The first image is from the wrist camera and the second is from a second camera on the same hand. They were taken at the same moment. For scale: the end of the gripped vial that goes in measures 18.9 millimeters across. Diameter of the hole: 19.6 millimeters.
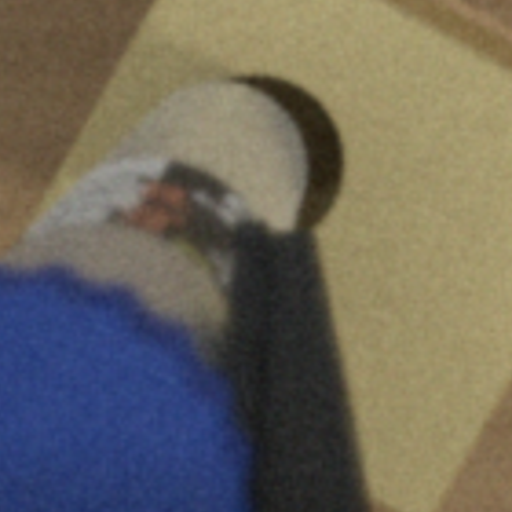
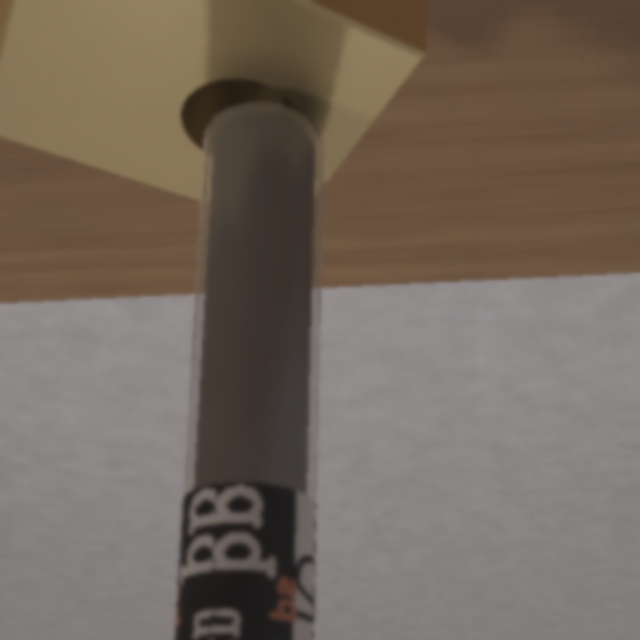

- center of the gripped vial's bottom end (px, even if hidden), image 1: x=219, y=167
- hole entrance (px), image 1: x=255, y=163
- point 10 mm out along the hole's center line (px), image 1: x=248, y=176
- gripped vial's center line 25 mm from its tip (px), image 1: x=197, y=204
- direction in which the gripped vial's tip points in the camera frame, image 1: [0.00, -0.04, 1.00]
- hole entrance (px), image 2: x=243, y=124
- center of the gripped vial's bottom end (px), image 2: x=265, y=140
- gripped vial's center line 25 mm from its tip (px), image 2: x=259, y=280
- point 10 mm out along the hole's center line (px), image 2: x=240, y=178
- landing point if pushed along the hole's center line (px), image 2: x=265, y=124
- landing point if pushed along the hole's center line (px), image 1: x=222, y=163
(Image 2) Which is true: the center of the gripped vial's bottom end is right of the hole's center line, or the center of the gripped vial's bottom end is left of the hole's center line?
right
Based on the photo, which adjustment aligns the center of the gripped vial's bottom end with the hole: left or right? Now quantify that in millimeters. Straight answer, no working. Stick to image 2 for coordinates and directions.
3.6 mm left
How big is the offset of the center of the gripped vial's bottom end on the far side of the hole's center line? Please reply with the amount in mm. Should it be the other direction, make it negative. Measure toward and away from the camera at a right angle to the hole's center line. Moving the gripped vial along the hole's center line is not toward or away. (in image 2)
-0.6
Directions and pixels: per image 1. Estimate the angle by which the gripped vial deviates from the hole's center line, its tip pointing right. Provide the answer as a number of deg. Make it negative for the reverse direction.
0.0
